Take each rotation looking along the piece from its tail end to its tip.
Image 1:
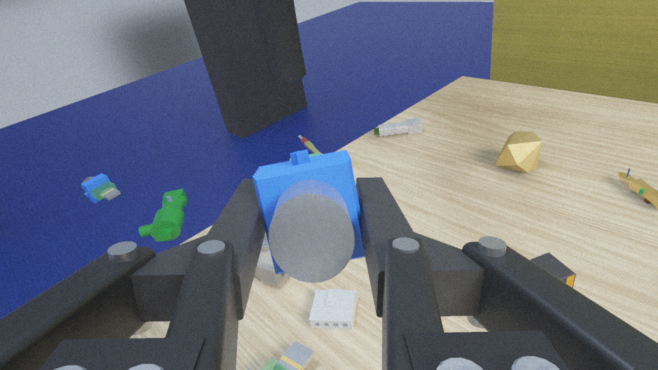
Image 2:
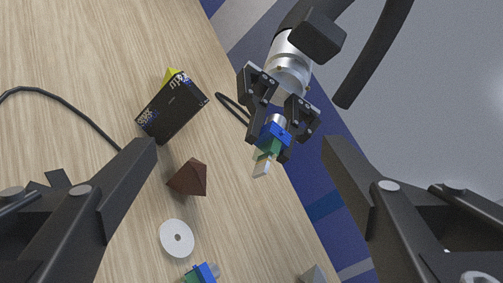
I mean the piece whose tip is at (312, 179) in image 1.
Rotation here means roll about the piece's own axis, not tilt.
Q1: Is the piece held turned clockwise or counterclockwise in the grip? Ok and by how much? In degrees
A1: counterclockwise, 10 degrees
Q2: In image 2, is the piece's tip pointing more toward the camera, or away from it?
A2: toward
